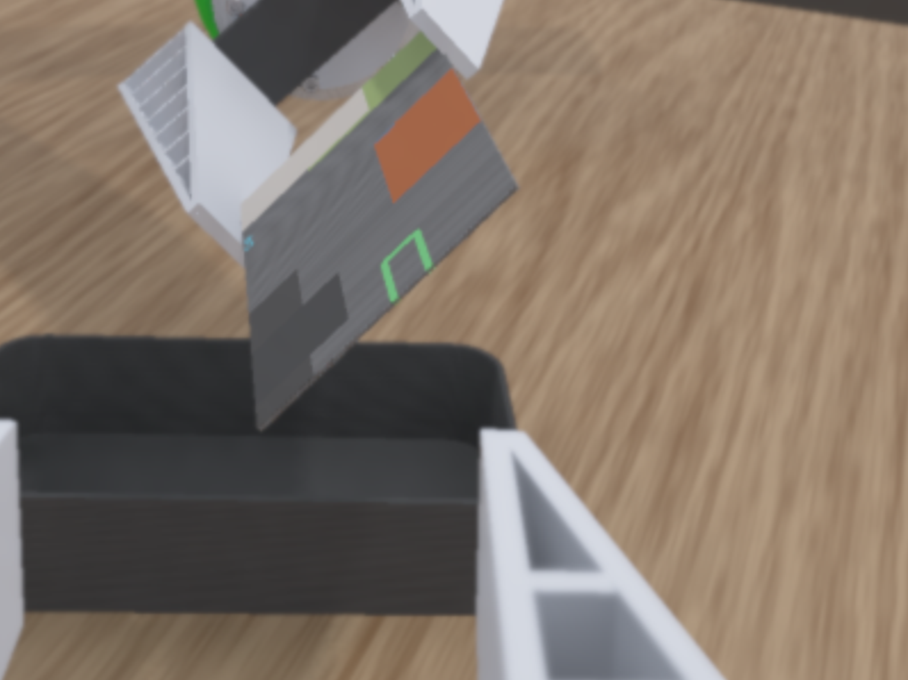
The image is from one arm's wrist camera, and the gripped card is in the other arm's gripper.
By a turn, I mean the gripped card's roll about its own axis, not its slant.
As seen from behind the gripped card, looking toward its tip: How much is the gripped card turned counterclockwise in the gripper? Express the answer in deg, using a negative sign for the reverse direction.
-2

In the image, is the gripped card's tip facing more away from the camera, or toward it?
toward

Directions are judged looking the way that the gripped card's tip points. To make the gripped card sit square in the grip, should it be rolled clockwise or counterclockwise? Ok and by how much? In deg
2° counterclockwise

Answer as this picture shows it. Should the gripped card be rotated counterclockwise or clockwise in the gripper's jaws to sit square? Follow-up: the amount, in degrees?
2° clockwise

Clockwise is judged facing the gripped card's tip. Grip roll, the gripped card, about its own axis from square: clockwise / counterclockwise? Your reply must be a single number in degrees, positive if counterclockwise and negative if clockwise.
+2
